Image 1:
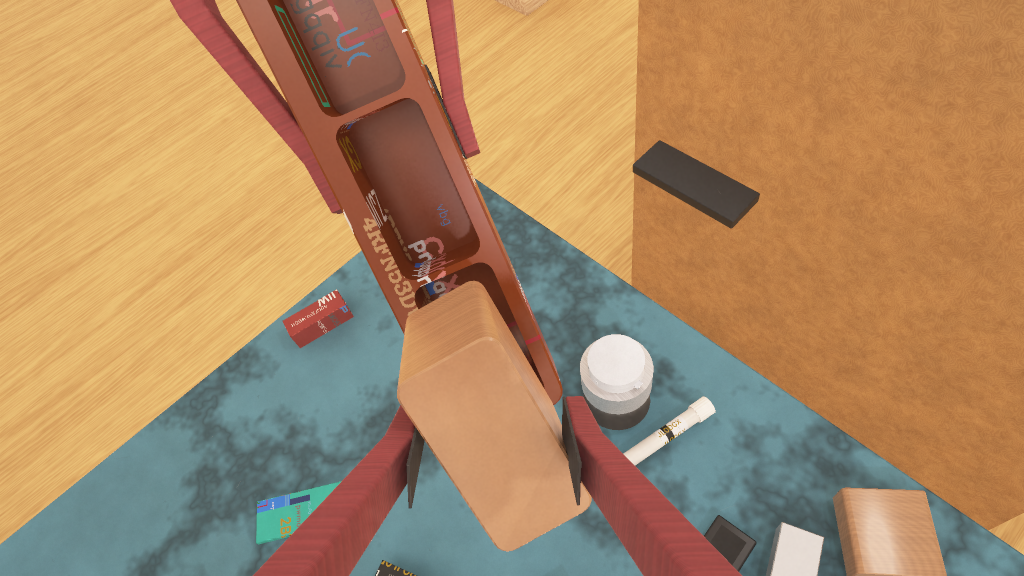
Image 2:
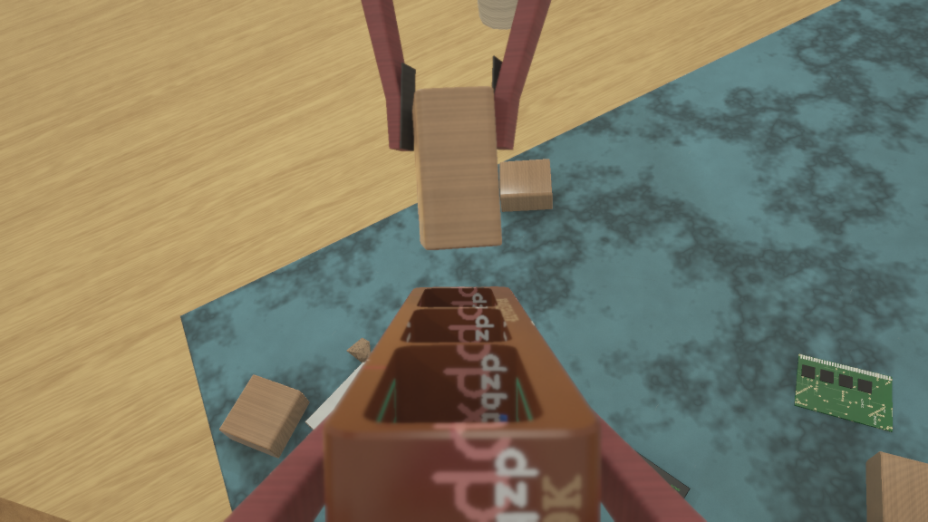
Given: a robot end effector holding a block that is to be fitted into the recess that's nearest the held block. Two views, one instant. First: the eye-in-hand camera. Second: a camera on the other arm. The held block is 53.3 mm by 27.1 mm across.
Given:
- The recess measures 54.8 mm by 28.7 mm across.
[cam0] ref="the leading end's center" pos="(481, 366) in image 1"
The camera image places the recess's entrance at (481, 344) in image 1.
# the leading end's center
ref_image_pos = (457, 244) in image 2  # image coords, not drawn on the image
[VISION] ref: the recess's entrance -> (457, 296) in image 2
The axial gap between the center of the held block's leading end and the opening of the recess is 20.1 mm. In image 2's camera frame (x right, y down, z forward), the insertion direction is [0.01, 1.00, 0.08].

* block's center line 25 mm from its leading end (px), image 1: (488, 399)
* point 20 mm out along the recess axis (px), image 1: (482, 366)
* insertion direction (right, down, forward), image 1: [-0.07, -0.27, 0.96]
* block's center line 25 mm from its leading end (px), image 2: (453, 179)
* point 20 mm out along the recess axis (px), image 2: (457, 245)
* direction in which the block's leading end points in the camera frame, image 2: [0.06, 1.00, 0.08]
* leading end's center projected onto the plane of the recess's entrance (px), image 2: (458, 296)
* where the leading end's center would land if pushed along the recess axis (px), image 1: (480, 344)
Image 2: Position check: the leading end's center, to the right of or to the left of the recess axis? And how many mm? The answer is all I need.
0.1 mm right
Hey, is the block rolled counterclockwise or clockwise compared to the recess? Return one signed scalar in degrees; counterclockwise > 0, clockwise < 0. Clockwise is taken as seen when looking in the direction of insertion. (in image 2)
6
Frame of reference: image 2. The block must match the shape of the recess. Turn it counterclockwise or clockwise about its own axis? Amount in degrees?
6° clockwise
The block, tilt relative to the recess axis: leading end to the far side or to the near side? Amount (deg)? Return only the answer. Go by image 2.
0°
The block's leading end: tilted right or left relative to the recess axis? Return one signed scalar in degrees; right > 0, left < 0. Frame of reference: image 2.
3
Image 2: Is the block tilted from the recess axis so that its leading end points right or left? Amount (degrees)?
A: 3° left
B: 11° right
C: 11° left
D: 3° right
D
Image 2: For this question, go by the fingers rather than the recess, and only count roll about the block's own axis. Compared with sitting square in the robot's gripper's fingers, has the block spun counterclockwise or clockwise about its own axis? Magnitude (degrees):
29° counterclockwise
